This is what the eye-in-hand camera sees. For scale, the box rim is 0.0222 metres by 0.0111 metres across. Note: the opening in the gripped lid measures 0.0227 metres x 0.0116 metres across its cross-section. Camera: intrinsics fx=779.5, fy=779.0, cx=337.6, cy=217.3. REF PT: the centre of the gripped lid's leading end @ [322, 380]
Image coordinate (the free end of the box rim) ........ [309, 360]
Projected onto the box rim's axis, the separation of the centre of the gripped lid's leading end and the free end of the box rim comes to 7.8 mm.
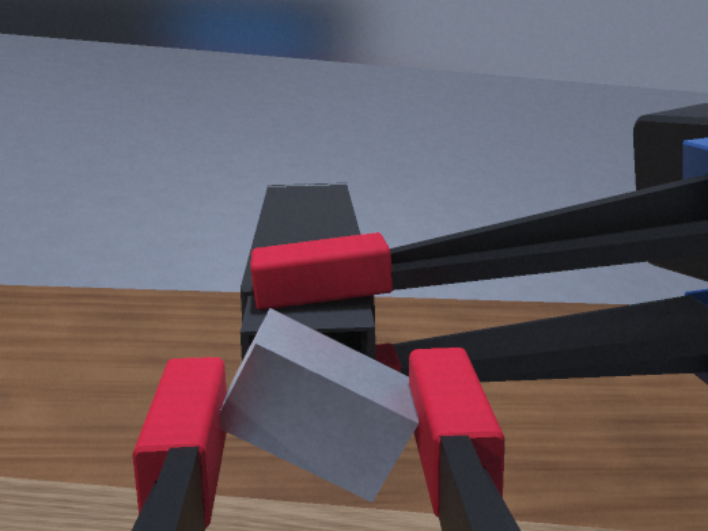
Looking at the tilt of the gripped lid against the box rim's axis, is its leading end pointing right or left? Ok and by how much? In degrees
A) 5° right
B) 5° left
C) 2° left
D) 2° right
A
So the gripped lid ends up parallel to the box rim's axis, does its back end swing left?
no
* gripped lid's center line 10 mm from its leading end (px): [317, 409]
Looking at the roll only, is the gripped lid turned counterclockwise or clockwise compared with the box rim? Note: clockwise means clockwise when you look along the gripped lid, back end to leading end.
clockwise
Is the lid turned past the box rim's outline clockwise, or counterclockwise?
clockwise
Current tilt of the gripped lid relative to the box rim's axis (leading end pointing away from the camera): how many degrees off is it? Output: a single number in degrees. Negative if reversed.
0
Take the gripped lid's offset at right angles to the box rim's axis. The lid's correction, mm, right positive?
-2.1 mm
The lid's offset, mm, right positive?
2.1 mm
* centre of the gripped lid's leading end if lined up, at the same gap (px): [309, 380]
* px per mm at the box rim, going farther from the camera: 5.6
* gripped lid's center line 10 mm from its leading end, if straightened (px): [323, 409]
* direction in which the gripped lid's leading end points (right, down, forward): [0.05, -0.23, 0.97]
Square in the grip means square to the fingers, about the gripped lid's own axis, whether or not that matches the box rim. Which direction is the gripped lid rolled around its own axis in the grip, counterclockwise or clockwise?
clockwise
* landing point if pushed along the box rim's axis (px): [321, 360]
